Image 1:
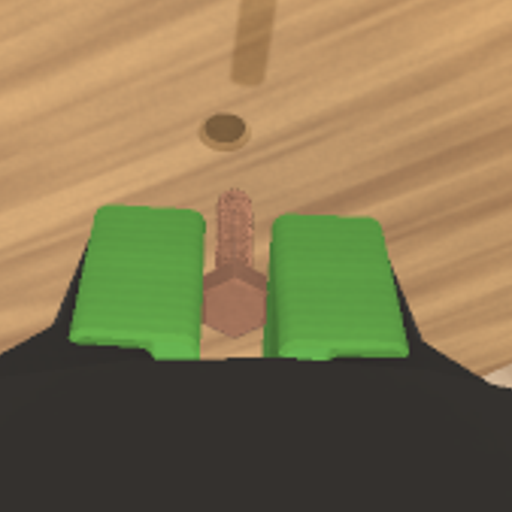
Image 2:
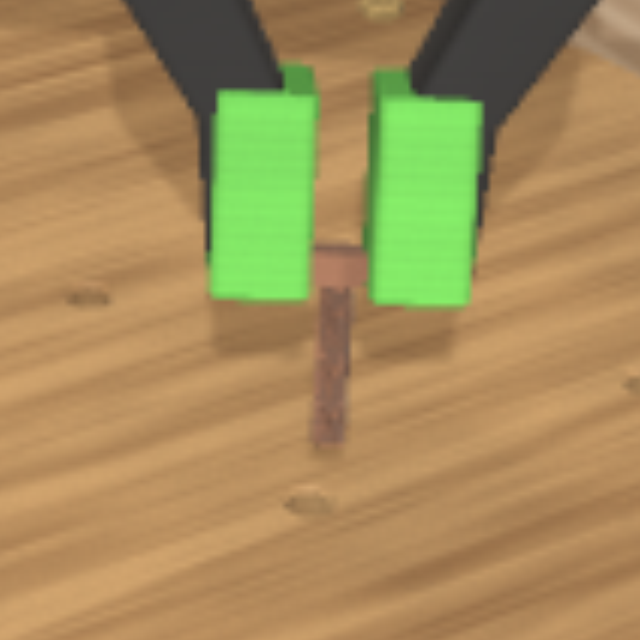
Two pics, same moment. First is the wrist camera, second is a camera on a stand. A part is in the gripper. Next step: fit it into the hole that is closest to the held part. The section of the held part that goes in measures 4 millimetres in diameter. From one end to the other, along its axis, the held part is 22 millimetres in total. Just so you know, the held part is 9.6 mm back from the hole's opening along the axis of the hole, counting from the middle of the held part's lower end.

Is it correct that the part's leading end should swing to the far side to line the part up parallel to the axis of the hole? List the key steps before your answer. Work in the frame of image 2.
If it were straight, the part would be seen about 54° from end-on
It's seen about 73° from end-on
Its rear end leans 73 - 54 = 19° to the far side, so its leading end points to the near side
Answer: Yes

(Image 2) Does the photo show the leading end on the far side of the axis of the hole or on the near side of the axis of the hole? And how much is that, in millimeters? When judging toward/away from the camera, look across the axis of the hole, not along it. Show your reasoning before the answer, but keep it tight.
Image 2: leading end at (327,441), hole at (309,500)
Image 1: leading end at (234,204), hole at (224,132)
Let g be the gap along the axis, d the offset away from image 2's camera, and s the offset to the right in image 2
s ≈ 1.5 mm
In image 2 it looks 6.6 mm out along the axis: 0.8 g + 0.6 d = 6.6
In image 1 it looks 8.0 mm out along the axis: 0.69 g - 0.72 d + 0.07 s = 8.0
Solving: g = 9.6 mm, d = -1.8 mm
Answer: Near side, 1.8 mm

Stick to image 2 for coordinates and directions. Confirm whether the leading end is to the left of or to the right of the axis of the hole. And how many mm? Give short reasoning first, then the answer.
Leading end at (327,441), hole at (309,500)
Gap along the axis ≈ 9.6 mm
Pushed straight in, it lands at (322,511)
Its miss has a component of 13.5 px right
Scale that way ≈ 9.0 px/mm
Offset = 13.5 / 9.0 = 1.5 mm
Answer: Right, 1.5 mm
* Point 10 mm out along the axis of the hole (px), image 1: (223,194)
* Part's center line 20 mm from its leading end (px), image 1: (234,300)
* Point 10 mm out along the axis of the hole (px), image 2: (315,428)
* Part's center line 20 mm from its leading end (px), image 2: (337,265)
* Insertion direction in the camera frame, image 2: [-0.08, 0.80, 0.60]
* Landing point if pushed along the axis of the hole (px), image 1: (235,144)
